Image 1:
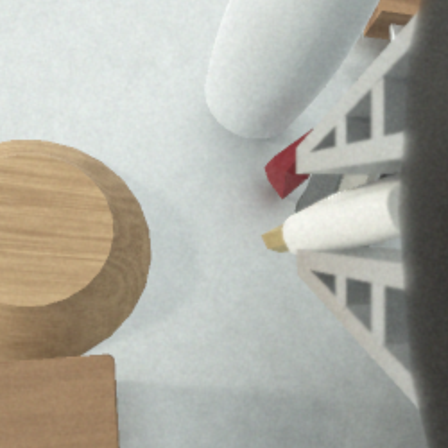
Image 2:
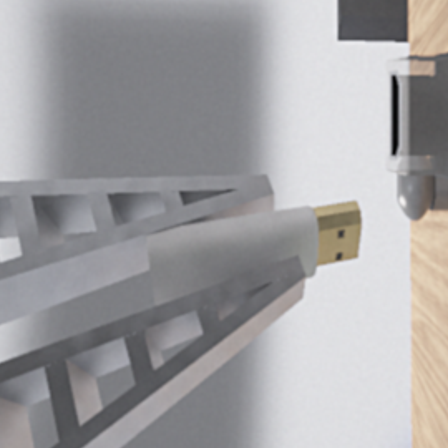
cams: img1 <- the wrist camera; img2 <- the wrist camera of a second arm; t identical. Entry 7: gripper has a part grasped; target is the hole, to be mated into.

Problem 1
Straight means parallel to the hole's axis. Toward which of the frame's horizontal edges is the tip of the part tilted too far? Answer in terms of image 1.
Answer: Toward the top edge
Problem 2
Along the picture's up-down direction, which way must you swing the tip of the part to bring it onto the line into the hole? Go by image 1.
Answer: Downward
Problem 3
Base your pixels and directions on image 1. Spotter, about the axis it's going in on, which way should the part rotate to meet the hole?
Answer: Counterclockwise
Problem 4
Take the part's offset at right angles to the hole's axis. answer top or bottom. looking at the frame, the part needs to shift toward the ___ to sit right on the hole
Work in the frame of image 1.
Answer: top
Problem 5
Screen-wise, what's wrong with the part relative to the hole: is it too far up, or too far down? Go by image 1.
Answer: It's too far down on the screen.
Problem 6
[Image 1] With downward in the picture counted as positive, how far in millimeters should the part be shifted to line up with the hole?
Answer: -1.8 mm
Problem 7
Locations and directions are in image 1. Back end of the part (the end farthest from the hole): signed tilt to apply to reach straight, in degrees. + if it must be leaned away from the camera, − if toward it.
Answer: 5°
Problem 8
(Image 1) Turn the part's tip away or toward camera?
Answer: toward
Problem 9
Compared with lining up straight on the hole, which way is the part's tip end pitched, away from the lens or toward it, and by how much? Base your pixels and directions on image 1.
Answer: Away from the lens, 5°
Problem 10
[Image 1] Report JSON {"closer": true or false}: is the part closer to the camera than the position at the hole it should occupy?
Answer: {"closer": true}
